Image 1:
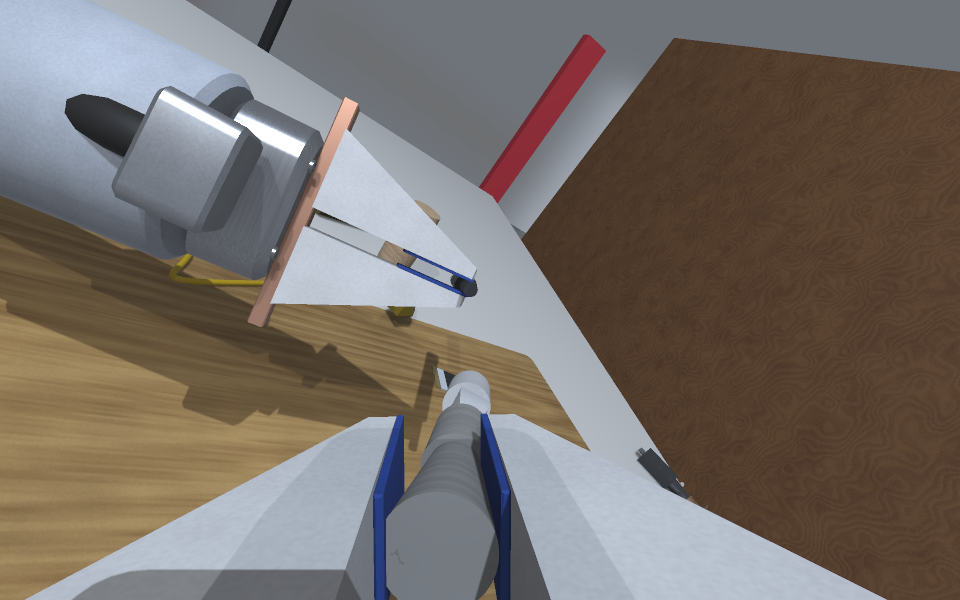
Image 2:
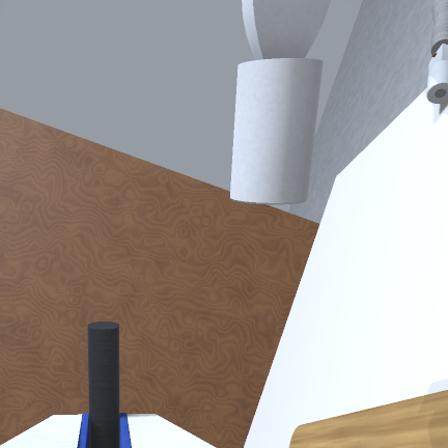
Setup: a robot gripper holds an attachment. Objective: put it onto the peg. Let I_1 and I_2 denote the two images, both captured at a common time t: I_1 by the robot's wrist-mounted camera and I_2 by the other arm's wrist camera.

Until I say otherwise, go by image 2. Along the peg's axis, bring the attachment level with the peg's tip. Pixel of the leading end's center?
[260, 307]

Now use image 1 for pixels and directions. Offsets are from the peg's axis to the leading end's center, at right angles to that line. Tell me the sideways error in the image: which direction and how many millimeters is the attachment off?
Left, 1.6 mm

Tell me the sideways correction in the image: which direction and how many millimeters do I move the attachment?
Right, 1.6 mm

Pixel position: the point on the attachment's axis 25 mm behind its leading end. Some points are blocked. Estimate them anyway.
[465, 408]

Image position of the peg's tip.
[470, 289]

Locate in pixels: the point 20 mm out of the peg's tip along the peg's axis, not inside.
[474, 292]

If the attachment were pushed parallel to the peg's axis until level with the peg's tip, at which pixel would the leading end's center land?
[466, 376]

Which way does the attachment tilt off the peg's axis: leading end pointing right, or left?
right

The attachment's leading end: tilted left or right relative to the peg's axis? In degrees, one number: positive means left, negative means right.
-6

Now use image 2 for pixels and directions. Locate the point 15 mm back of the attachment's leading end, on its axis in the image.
[275, 110]

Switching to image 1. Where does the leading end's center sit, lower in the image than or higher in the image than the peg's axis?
lower

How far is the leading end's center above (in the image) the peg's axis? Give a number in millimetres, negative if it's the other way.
-32.2

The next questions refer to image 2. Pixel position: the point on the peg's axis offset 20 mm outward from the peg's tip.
[102, 200]

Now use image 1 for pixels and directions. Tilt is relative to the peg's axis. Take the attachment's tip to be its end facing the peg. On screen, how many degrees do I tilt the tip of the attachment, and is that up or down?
4°, up

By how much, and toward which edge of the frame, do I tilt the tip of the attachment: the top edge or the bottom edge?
4° toward the top edge

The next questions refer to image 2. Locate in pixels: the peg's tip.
[103, 325]

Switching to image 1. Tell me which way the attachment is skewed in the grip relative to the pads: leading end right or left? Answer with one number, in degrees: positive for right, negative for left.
6

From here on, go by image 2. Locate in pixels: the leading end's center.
[267, 199]

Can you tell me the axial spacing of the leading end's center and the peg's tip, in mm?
20.1

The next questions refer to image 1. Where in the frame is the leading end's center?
[469, 390]

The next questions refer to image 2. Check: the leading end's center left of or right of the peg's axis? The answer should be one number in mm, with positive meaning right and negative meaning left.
27.5

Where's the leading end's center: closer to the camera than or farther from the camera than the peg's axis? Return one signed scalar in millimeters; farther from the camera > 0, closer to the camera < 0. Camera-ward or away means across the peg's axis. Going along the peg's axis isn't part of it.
16.8

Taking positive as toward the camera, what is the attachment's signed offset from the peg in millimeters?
-16.8 mm
